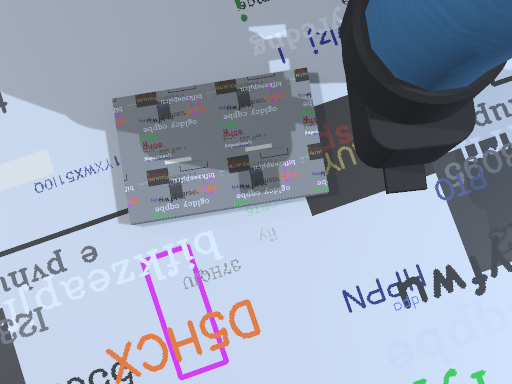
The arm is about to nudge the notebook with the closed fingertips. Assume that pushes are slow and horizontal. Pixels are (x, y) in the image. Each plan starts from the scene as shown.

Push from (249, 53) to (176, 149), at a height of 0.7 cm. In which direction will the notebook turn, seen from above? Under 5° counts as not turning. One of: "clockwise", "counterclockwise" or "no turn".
counterclockwise

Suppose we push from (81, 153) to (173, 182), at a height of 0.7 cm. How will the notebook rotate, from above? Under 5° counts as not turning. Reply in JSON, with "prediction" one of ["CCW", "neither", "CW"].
{"prediction": "CCW"}

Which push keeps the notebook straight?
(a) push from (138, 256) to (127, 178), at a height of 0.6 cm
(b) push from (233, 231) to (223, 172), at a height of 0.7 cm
(b)

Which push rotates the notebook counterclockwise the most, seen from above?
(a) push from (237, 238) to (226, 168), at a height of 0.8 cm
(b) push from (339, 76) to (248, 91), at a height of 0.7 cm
(b)

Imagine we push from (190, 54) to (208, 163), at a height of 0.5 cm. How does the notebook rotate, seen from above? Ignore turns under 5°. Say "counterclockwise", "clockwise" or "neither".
counterclockwise

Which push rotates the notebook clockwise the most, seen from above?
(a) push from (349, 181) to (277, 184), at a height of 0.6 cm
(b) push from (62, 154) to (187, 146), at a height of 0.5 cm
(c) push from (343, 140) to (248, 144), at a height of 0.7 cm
(a)
